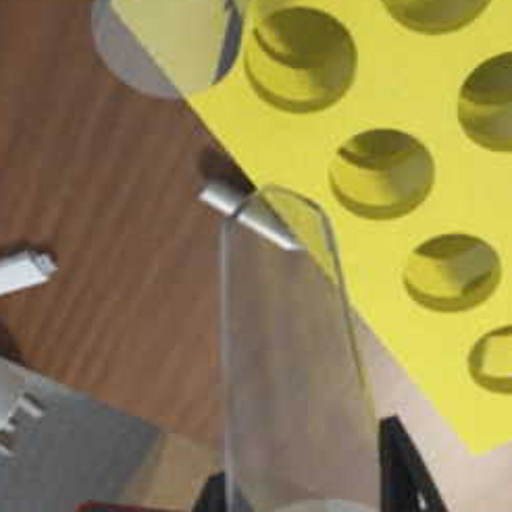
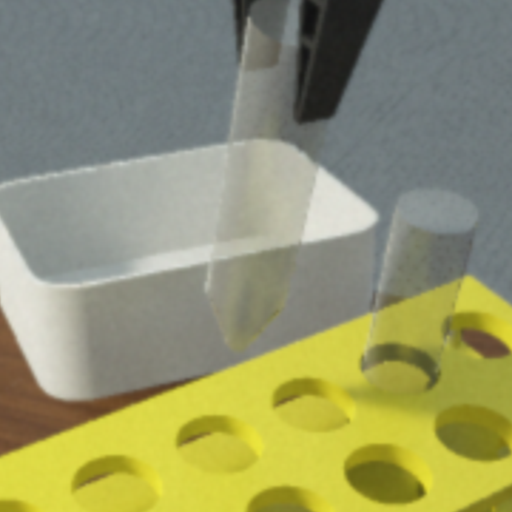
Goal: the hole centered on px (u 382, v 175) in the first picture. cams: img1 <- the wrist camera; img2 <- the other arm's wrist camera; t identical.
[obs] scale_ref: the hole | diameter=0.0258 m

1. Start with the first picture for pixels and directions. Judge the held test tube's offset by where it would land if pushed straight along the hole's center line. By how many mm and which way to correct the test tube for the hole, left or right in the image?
25.8 mm right

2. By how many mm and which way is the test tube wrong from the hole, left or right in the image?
25.8 mm left

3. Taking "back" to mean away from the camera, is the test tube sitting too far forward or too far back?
too far forward

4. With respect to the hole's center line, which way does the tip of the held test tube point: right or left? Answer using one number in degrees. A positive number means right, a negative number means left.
-6.3

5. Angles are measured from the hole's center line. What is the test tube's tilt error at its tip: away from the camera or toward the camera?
The tip is off by 2.6° away from the camera.

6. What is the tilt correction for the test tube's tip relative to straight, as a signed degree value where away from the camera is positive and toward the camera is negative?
-2.6°
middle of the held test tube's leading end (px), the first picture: [271, 193]
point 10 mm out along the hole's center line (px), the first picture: [384, 197]
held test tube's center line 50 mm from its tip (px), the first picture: [287, 323]
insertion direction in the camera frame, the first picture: [0.00, -0.56, 0.83]
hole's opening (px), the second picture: [218, 443]
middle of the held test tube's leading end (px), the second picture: [236, 344]
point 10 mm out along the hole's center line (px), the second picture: [221, 418]
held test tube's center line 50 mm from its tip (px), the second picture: [263, 208]
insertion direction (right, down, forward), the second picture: [-0.05, 0.69, 0.72]
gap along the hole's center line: 16.5 mm
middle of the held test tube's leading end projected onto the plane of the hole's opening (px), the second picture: [231, 387]
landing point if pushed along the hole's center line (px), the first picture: [274, 158]

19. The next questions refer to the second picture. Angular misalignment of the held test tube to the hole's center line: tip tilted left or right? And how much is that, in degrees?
left, 3.3°
